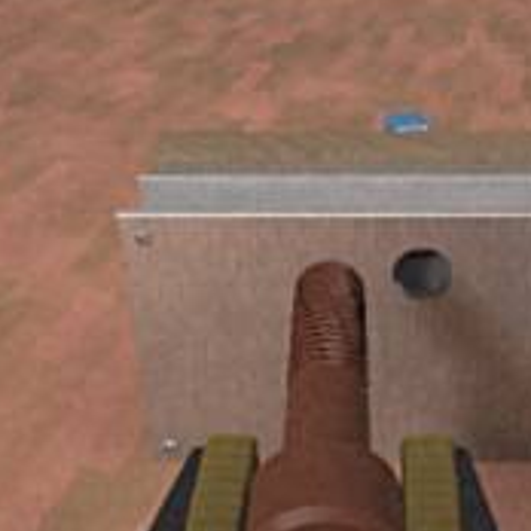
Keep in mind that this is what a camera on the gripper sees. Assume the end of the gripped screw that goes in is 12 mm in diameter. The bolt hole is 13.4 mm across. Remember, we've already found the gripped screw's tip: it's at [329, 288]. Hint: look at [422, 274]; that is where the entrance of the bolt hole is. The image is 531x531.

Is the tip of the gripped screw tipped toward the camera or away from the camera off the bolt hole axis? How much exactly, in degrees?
toward, 1 degree

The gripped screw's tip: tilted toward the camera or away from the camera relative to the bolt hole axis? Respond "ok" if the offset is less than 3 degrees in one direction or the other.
ok

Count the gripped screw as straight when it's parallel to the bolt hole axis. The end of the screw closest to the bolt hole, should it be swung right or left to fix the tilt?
It should be swung right.

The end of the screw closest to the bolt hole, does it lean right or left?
It leans left.

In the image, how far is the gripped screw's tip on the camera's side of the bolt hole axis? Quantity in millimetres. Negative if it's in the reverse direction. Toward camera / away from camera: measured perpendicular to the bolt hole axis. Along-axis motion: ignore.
22.9

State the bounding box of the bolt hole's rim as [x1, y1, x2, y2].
[392, 248, 452, 300]

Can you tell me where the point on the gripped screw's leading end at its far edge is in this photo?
[330, 317]

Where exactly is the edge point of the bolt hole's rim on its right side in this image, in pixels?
[452, 274]

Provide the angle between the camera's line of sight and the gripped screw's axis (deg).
33 degrees

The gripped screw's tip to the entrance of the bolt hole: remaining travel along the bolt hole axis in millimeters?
41.9 mm

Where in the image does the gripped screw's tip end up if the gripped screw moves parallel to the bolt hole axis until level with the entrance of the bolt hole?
[339, 181]

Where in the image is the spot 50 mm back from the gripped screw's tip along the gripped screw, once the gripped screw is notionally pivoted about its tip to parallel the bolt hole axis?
[309, 515]
